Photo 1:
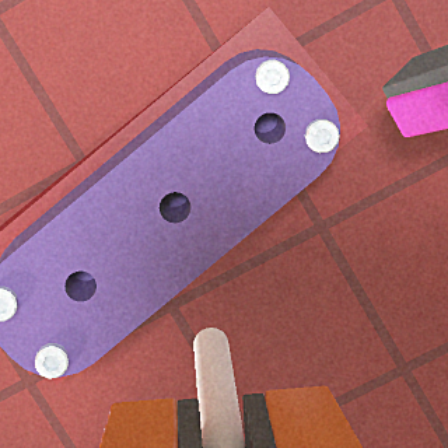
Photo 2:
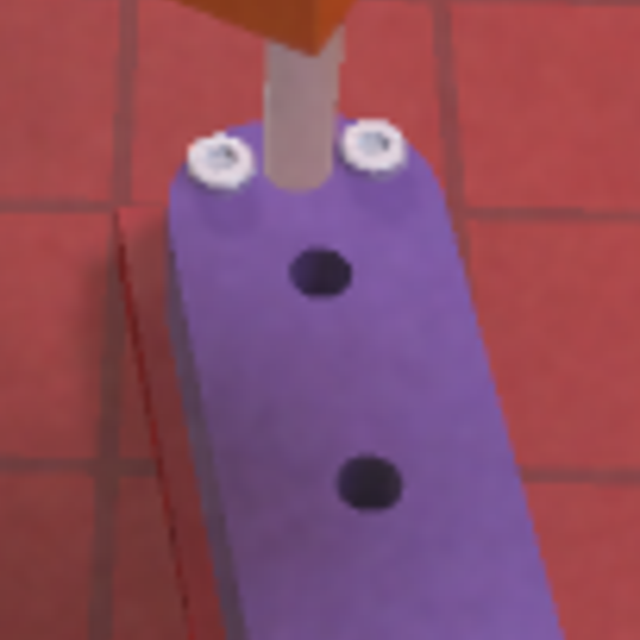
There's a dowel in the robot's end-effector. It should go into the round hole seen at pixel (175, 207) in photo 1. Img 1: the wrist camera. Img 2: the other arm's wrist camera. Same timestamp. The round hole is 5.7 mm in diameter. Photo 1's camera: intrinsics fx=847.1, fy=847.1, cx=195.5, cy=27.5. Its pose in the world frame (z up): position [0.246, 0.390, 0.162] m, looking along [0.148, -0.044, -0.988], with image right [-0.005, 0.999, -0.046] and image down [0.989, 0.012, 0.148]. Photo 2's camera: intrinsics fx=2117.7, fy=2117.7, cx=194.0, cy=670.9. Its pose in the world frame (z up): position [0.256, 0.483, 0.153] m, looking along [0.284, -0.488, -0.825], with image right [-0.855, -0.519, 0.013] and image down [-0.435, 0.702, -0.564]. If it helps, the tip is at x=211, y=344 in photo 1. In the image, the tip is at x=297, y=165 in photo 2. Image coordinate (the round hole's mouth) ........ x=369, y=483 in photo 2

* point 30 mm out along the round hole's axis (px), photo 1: x=177, y=268
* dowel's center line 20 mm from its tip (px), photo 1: x=221, y=431
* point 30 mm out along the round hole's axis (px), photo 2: x=413, y=248
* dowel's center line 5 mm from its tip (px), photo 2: x=300, y=111
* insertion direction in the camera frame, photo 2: [-0.03, 0.47, 0.88]
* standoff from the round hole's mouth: 38 mm
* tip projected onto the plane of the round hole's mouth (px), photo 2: x=263, y=479
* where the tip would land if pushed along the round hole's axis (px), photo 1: x=199, y=248
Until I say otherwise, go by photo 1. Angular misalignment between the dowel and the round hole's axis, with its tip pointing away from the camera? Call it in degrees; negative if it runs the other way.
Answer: -2
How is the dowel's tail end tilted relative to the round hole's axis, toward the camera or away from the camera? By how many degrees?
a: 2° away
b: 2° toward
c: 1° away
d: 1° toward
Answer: a
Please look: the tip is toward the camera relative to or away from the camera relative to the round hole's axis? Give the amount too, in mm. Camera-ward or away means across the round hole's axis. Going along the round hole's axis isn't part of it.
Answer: away, 8 mm
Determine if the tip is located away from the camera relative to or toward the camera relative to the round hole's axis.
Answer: away
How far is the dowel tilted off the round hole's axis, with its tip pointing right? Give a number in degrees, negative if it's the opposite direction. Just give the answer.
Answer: 0
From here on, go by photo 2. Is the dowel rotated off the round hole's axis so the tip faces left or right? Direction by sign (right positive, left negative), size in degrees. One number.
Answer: 2
